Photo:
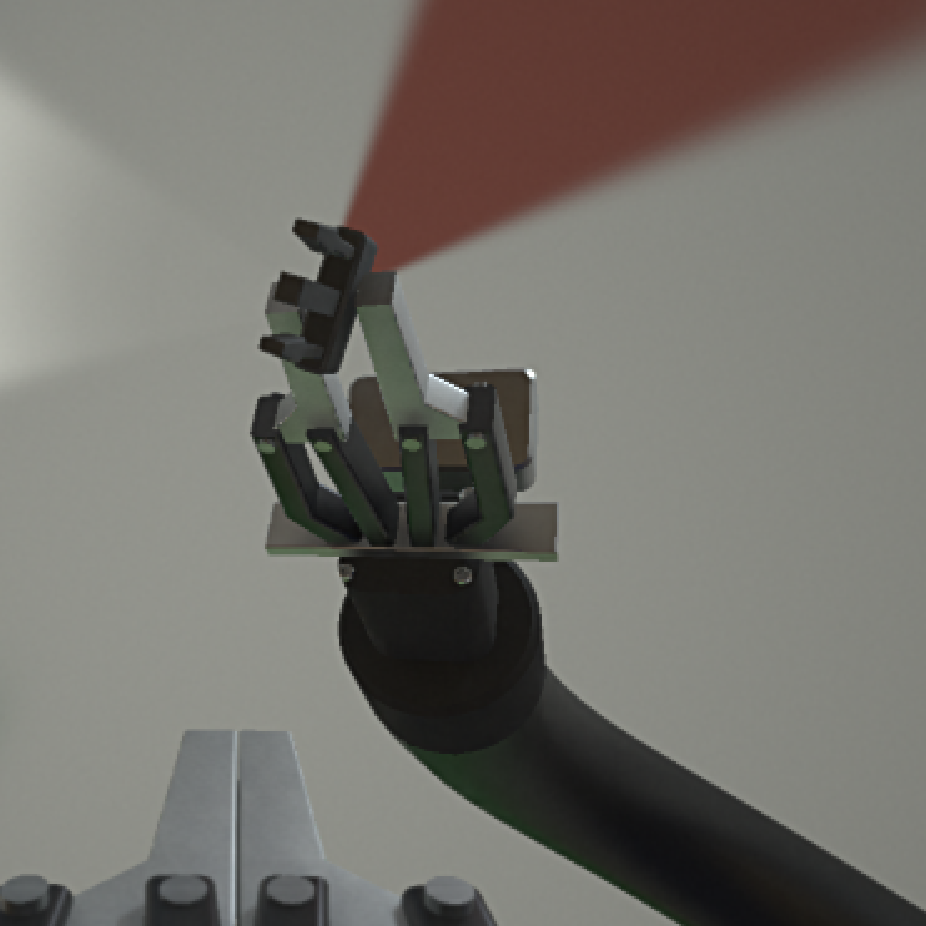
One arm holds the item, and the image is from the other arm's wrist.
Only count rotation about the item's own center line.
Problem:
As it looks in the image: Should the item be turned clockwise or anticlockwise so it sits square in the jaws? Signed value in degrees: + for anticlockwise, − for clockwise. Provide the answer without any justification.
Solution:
20
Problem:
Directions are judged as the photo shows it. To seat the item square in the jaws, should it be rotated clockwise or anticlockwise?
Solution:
Anticlockwise
